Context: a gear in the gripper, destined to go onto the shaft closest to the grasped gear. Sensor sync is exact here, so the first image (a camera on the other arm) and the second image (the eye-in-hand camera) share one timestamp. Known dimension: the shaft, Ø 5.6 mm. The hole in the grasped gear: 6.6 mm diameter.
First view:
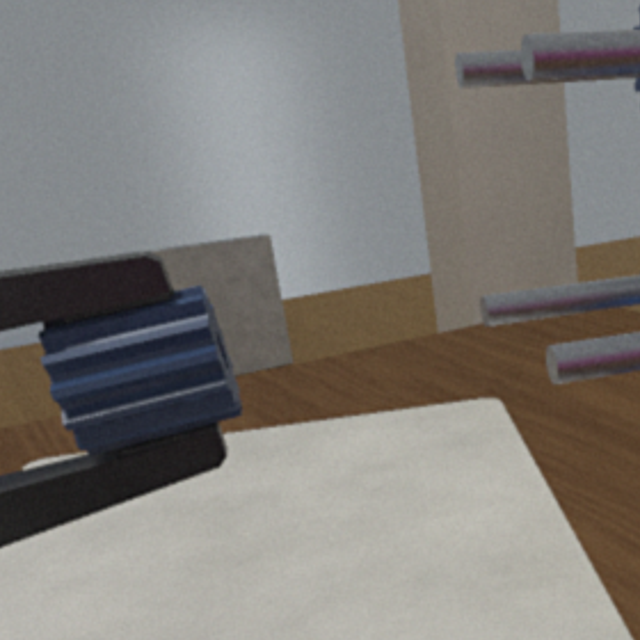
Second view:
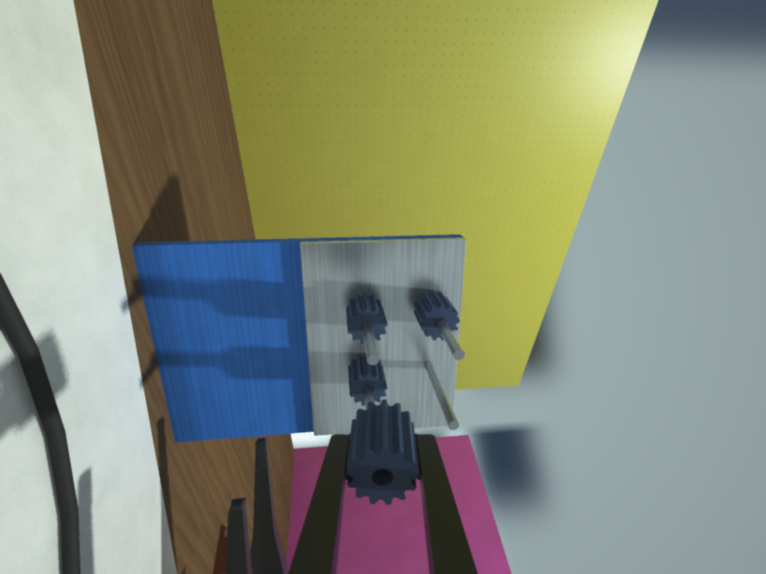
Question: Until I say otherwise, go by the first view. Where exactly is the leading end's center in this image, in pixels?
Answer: (222, 351)
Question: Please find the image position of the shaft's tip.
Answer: (484, 311)
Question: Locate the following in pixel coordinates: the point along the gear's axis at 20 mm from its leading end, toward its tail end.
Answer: (92, 382)
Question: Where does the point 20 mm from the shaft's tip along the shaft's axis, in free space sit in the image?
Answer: (371, 326)
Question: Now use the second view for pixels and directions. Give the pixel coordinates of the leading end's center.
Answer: (382, 425)
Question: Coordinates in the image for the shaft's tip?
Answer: (373, 359)
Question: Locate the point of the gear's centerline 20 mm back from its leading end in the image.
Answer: (382, 468)
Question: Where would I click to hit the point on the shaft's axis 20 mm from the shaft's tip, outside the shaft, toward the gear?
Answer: (377, 384)
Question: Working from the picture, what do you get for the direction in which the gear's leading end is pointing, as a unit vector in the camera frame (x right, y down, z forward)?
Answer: [0.00, -0.34, 0.94]
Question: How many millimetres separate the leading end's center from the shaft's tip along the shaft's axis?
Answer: 44.5 mm
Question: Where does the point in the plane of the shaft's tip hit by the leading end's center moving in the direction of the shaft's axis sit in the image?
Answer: (371, 361)
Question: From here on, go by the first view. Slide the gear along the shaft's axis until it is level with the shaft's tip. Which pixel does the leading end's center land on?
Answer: (485, 314)
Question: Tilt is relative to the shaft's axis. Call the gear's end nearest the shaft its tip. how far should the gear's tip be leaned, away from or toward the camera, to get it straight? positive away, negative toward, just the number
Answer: +1.7°
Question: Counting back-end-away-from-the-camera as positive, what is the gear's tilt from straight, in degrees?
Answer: 1.7 degrees
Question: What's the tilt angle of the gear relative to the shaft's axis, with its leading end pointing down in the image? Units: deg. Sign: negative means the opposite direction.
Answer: -6.2
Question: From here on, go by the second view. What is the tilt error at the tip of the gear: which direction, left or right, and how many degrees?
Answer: Right, 6.3°
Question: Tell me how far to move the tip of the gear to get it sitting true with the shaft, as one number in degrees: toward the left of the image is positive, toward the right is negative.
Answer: 6.3°
